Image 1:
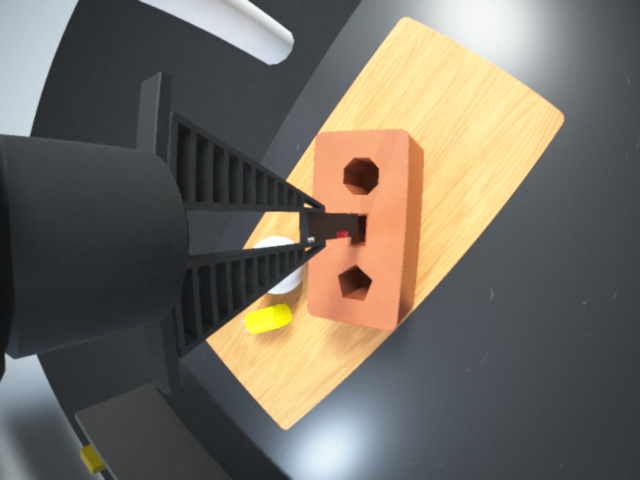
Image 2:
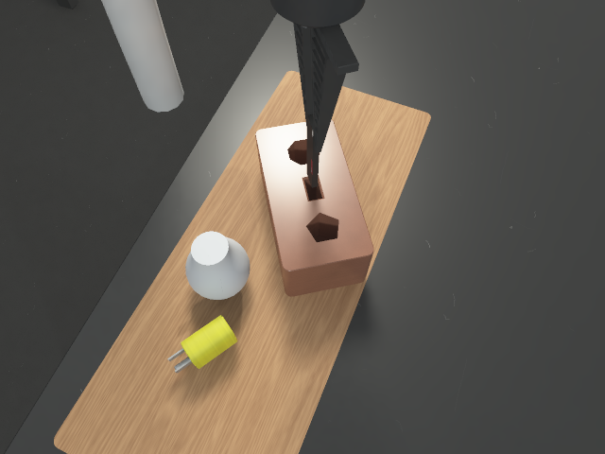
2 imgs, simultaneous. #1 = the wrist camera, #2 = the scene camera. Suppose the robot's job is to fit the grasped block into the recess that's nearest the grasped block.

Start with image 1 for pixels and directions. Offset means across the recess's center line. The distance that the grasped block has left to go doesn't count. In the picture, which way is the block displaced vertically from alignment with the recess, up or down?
Up
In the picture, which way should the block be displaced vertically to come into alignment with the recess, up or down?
Down
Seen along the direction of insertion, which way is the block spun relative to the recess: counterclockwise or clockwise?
It's spun counterclockwise.
